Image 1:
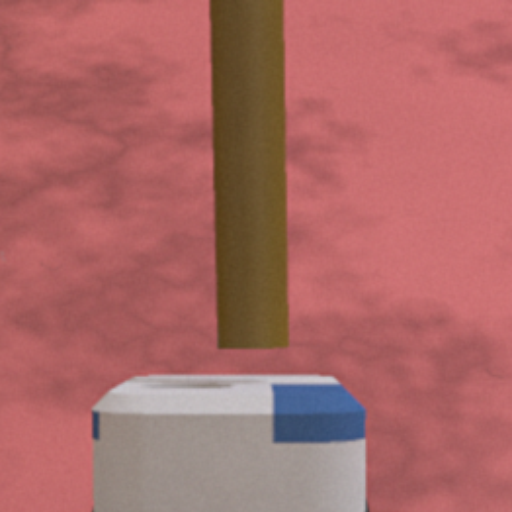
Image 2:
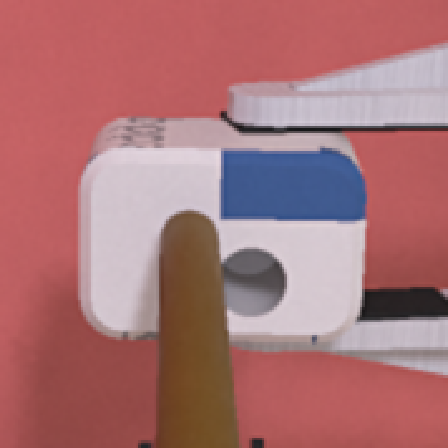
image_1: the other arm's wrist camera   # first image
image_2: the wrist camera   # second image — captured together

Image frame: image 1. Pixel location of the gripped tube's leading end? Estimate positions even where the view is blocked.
[253, 347]

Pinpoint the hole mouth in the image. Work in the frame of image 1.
[187, 386]

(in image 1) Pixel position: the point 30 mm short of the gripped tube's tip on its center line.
[247, 24]

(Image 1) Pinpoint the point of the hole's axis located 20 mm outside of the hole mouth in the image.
[186, 162]

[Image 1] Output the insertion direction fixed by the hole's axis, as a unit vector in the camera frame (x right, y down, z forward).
[0.00, 0.99, 0.13]

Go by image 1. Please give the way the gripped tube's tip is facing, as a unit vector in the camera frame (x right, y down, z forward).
[0.02, 0.99, 0.16]

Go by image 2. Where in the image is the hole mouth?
[251, 282]

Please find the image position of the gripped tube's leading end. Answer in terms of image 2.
[189, 239]

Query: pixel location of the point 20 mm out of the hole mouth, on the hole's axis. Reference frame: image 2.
[254, 332]

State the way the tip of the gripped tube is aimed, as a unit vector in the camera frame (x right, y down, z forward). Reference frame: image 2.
[-0.01, -0.36, 0.93]

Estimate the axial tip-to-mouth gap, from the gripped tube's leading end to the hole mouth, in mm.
3 mm

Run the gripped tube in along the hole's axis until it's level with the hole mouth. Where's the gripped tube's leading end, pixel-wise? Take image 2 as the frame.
[189, 232]

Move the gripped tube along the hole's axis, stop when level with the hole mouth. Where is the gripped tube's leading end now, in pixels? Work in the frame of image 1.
[253, 381]

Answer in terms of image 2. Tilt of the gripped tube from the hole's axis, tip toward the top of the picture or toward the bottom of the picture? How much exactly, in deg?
up, 1 deg

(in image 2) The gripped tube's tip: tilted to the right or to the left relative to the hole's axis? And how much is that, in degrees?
left, 1 deg

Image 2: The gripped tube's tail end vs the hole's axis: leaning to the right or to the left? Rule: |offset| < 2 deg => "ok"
ok

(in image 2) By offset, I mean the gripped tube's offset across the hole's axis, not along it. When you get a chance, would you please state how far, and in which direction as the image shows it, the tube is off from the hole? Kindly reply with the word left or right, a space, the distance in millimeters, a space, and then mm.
left 7 mm

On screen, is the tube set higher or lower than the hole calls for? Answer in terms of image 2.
higher

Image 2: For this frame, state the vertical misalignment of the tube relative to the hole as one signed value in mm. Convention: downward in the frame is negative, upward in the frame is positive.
+6 mm

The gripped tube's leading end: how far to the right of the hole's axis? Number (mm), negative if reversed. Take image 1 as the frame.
6

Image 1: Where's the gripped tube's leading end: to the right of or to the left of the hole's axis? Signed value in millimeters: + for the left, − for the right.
-6
